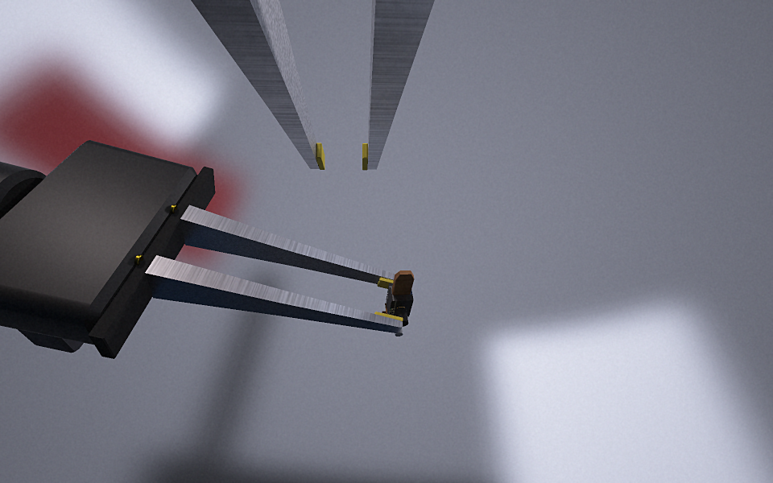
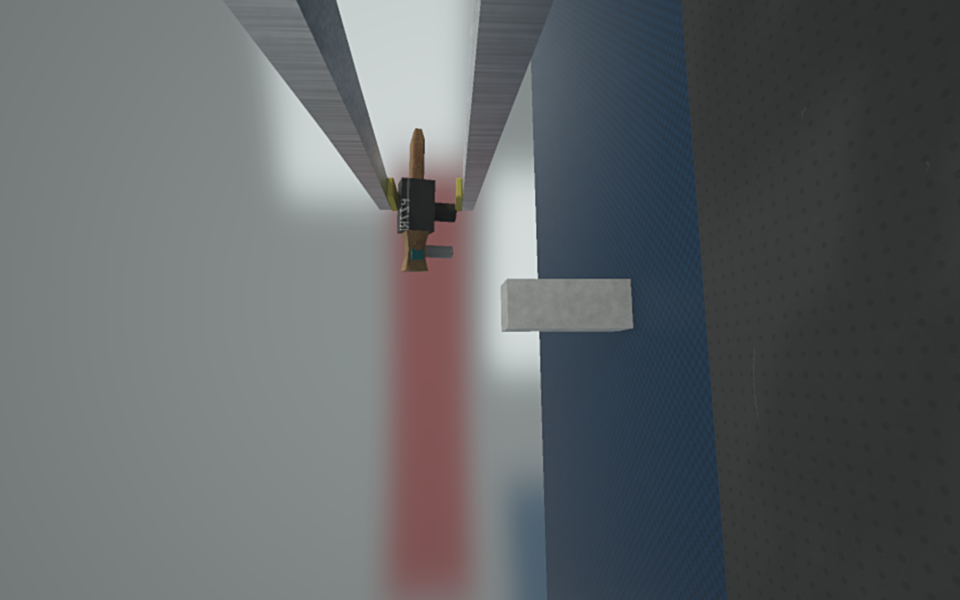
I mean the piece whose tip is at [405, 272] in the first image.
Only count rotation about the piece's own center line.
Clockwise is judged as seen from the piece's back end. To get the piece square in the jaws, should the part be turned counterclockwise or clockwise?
counterclockwise

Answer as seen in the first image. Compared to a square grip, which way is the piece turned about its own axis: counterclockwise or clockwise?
counterclockwise
